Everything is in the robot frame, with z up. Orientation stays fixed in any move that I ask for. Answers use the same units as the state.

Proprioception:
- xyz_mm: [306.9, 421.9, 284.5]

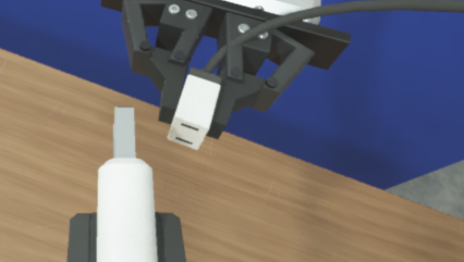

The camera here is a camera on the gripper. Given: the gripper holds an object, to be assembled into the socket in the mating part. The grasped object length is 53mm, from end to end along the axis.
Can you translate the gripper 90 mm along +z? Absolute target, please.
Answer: [306.9, 421.9, 374.5]
